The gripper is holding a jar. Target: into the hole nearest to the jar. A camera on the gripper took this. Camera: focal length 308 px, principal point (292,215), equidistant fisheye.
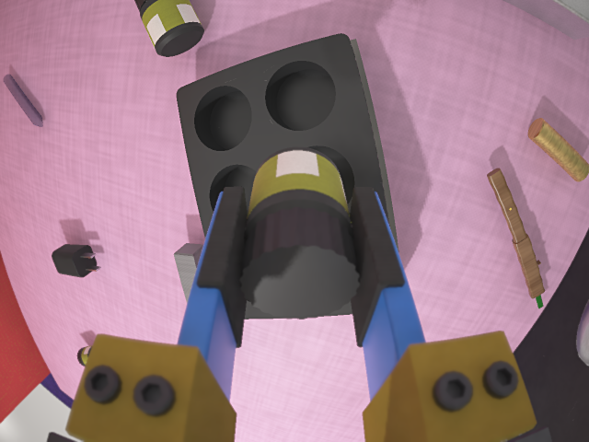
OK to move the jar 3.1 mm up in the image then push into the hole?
Not yet. That move goes the wrong way. Tilt the jar's rear end 15 deg left and 27 deg up in the image, pivoting on its leading end. Shift the jar 3.1 mm down in the image. Then guide it straight in.
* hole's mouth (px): (317,182)
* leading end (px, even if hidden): (297,182)
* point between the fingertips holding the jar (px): (298,224)
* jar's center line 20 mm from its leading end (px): (298,221)
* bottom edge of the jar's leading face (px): (297,211)
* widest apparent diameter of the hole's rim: 73 px
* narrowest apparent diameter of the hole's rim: 71 px
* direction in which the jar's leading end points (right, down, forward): [0.00, -0.62, 0.78]
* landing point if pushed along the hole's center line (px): (318,175)
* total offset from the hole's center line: 3.1 mm
